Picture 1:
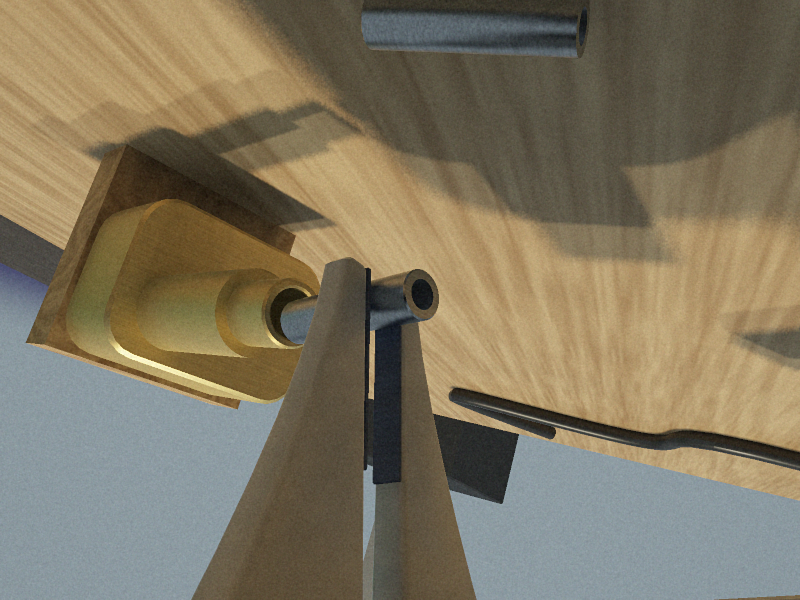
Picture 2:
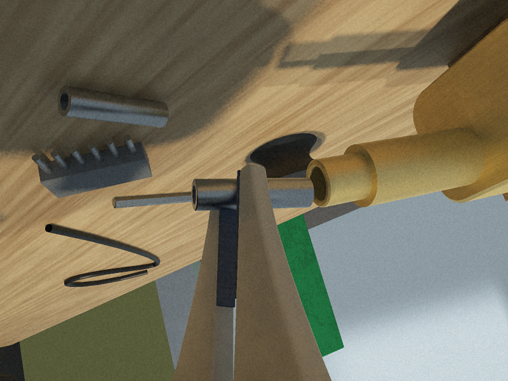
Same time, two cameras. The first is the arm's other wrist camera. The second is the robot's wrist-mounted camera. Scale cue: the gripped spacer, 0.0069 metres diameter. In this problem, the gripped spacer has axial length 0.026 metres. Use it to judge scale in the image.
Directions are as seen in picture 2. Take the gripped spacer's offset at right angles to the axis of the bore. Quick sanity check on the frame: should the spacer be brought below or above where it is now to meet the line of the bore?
Above
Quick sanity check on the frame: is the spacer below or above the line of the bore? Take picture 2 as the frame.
Below
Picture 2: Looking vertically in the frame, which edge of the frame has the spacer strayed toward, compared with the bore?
The bottom edge
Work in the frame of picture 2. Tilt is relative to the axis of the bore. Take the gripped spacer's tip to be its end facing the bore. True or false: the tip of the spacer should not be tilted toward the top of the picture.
False
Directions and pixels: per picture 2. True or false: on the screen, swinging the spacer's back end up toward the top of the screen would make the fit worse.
True
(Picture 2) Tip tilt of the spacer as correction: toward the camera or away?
As correction, the tip should be tilted 2° away from the camera.
